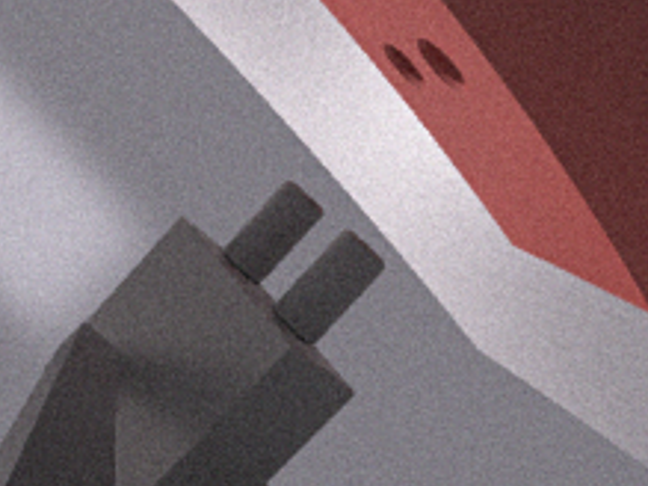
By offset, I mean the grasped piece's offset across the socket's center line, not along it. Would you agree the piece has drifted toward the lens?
Yes

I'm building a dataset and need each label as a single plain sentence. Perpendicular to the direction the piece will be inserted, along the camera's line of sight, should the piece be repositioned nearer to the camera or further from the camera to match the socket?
It should be repositioned further from the camera.

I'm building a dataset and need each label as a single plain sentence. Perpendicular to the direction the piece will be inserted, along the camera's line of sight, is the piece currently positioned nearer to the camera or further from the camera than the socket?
It is positioned nearer to the camera.

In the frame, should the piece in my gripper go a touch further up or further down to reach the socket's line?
up

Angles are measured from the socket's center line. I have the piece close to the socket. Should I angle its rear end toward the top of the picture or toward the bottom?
Top
